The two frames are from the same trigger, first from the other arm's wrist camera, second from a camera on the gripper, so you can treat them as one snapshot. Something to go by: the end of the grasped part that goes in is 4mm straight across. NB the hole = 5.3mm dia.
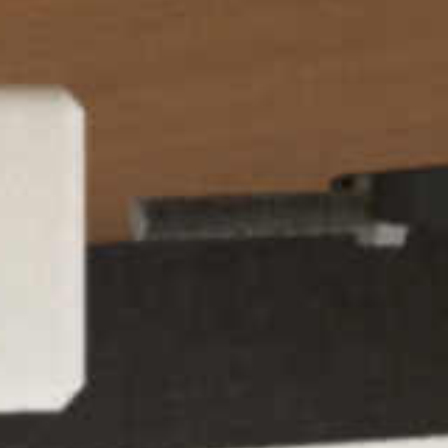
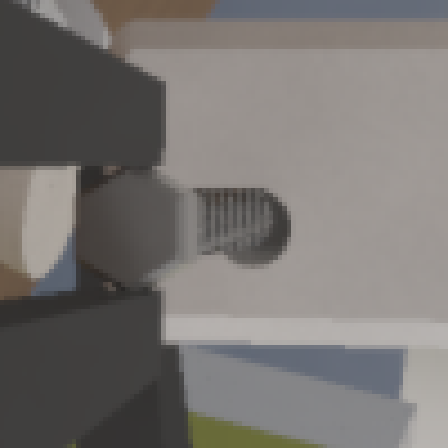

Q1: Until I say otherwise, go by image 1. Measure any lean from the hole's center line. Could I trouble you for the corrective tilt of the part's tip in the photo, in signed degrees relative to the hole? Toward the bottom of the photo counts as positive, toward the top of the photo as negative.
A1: -1.8°
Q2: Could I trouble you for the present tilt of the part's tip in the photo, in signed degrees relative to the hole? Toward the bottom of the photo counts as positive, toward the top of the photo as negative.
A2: +1.8°
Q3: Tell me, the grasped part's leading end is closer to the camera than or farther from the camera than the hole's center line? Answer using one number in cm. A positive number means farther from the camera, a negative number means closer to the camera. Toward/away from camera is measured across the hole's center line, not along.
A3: 0.10
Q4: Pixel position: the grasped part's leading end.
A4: (135, 218)
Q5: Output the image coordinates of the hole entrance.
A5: (70, 209)
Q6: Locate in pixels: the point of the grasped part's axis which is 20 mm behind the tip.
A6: (349, 211)
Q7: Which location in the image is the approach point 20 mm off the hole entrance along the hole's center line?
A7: (293, 209)
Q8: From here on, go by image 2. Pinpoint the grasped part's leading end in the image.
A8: (243, 218)
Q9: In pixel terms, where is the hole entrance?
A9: (251, 227)
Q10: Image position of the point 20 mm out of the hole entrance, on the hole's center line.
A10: (175, 248)
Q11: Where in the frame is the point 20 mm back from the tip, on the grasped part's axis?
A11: (151, 226)
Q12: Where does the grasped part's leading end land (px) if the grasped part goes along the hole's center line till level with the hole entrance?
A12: (264, 213)
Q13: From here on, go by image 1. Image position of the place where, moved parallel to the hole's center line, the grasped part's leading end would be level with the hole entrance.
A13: (69, 218)
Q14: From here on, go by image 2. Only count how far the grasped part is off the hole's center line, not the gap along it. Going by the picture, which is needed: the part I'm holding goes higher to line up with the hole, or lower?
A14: lower
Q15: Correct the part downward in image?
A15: Yes
